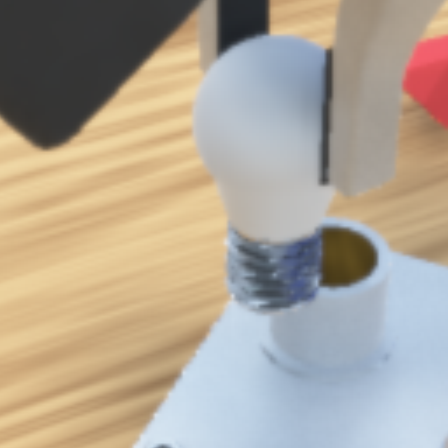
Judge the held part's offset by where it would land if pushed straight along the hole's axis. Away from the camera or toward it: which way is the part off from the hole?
toward
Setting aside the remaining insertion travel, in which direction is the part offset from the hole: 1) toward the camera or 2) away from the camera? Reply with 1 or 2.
1
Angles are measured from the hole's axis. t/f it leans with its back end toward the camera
false
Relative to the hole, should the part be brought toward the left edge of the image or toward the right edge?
It should be brought toward the right edge.
